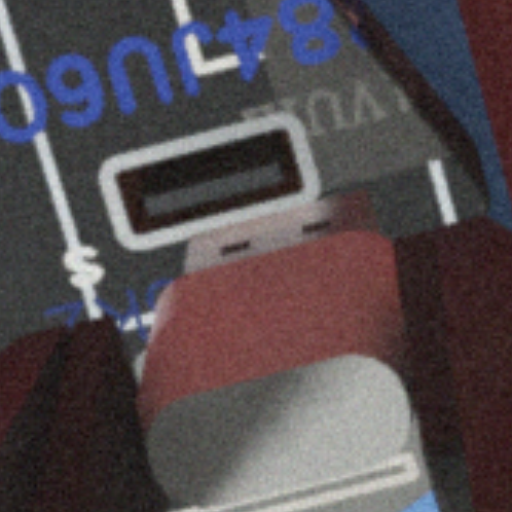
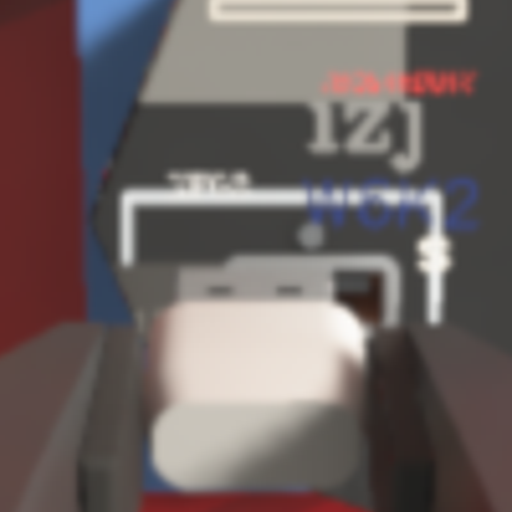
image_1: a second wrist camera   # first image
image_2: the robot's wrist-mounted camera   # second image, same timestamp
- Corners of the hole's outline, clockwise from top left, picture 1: (112, 172), (287, 125), (306, 191), (132, 237)

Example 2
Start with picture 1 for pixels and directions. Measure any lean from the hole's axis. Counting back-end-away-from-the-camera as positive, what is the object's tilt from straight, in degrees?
-2 degrees

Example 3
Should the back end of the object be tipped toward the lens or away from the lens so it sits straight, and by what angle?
Away from the lens, 2°
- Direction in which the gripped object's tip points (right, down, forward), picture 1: [0.02, -0.18, 0.98]
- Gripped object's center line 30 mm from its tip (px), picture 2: (256, 436)
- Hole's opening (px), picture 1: (209, 181)
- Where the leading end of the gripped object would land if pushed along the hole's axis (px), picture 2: (253, 265)
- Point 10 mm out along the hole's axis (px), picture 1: (204, 231)
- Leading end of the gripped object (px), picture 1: (287, 242)
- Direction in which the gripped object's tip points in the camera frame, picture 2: [-0.01, -0.32, 0.95]

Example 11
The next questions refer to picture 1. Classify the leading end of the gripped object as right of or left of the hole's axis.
Right

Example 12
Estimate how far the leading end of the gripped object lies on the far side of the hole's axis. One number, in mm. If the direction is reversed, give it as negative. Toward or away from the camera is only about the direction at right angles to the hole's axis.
1.0

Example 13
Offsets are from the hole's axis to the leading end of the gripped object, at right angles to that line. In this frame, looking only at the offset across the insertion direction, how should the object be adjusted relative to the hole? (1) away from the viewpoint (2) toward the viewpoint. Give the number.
2

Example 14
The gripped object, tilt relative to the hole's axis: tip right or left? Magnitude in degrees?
Right, 1°
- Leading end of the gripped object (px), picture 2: (253, 294)
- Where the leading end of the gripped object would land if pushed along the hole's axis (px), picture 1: (286, 199)
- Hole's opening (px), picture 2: (310, 296)
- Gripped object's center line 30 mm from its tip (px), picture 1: (278, 421)
